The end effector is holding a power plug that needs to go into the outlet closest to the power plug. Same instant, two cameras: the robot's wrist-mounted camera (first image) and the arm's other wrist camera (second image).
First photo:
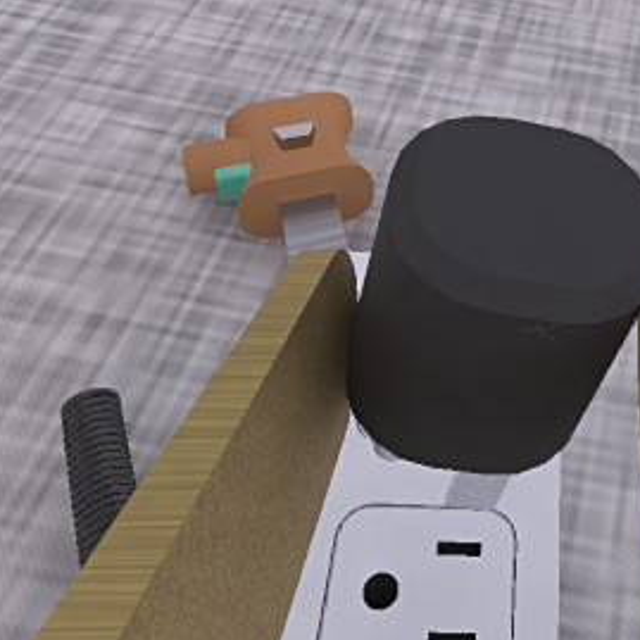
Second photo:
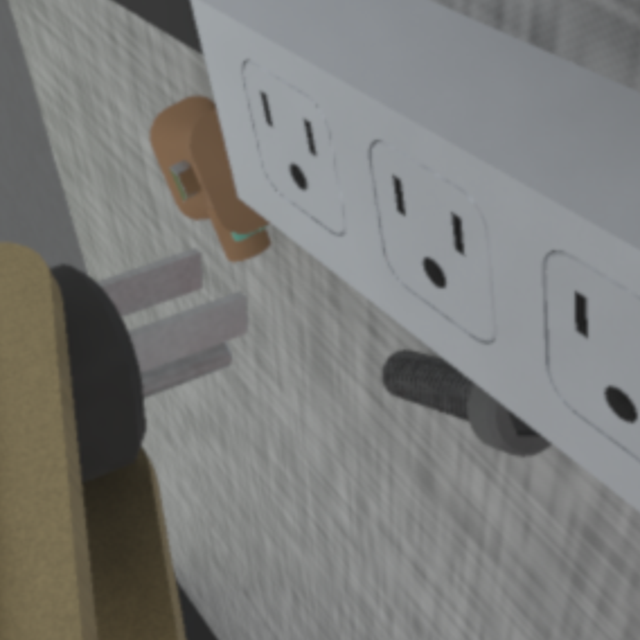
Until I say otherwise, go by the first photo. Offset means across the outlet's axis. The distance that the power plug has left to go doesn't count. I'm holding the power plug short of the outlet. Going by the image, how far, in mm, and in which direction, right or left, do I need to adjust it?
1.9 mm, left

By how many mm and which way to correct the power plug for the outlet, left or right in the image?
1.9 mm left

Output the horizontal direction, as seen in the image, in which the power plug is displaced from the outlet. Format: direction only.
right

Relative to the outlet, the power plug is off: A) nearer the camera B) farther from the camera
B

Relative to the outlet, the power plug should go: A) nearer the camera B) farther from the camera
A

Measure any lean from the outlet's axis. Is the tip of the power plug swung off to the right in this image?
No.

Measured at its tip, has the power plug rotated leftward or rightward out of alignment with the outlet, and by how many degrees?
Leftward, 11°
